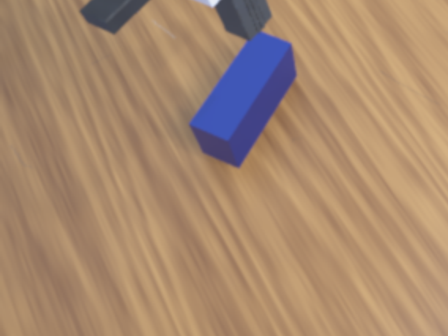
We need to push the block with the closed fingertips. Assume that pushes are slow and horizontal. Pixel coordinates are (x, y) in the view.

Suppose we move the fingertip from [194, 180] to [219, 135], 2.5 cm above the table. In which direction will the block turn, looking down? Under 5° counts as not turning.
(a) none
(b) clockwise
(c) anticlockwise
a
